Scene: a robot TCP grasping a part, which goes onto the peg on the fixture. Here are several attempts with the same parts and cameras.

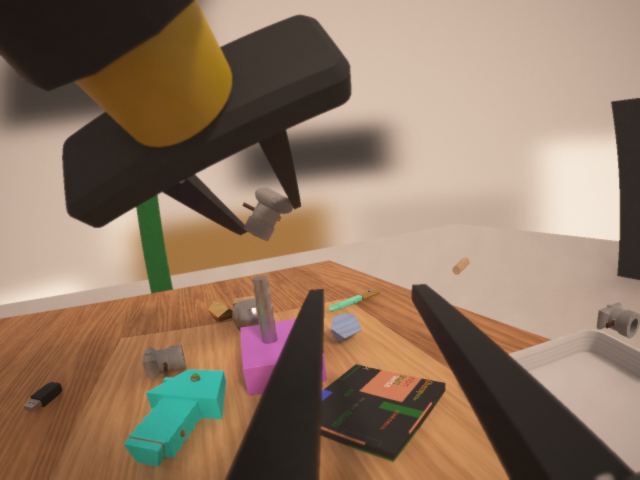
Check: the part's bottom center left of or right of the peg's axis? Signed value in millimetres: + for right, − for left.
1.5

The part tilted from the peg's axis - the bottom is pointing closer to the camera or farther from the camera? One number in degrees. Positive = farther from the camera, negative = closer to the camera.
0

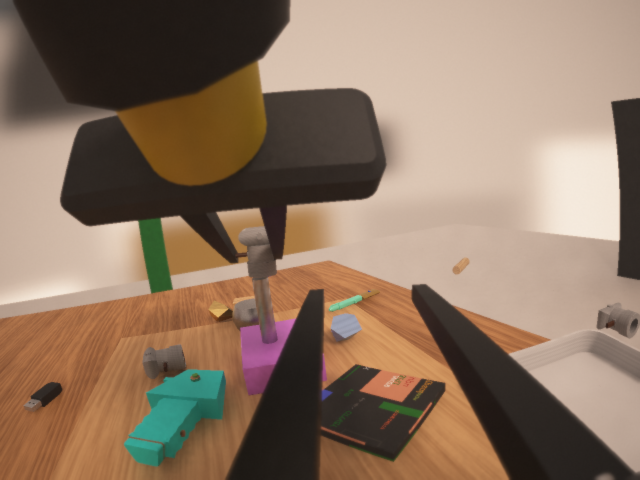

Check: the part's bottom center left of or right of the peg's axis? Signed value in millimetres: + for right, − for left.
2.6

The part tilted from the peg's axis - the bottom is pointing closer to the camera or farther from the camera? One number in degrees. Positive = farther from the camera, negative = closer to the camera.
-1
